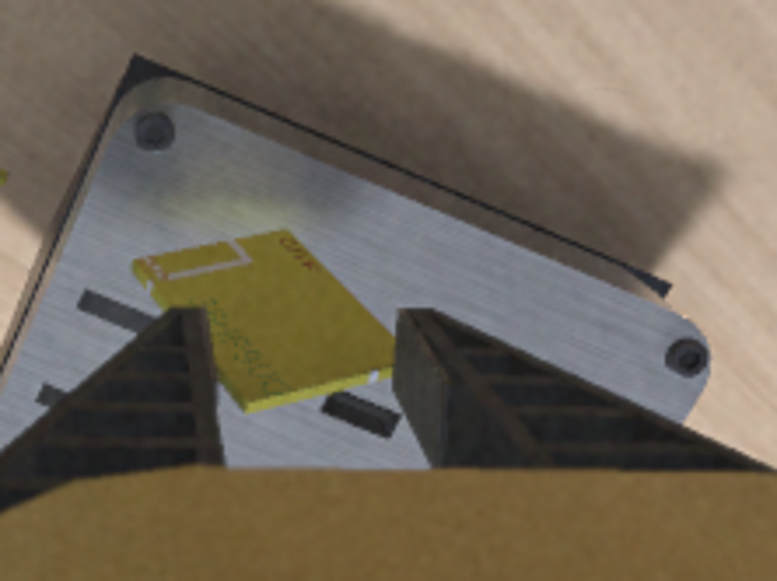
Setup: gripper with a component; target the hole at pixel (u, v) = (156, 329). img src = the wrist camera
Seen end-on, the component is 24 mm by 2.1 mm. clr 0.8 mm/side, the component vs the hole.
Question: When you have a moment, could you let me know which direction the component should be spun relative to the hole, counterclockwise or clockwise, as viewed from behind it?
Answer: Clockwise

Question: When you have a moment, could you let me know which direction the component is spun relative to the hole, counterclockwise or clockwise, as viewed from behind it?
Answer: Counterclockwise

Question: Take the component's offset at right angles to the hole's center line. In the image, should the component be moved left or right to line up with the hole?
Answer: Left

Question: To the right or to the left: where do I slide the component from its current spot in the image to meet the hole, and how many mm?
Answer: To the left, 8.8 mm

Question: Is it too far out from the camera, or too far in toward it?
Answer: Too far in toward the camera, 16.3 mm.

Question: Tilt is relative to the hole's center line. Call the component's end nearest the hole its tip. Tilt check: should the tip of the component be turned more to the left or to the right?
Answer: right

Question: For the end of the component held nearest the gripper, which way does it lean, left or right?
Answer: right

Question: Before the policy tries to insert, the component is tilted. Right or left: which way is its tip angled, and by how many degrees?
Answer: Left, 23.2 degrees

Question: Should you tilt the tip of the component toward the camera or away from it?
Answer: away

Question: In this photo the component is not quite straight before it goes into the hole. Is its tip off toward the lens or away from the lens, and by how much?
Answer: Toward the lens, 22.1°

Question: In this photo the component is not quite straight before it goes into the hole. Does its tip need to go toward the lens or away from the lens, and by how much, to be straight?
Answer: Away from the lens, 22.1°
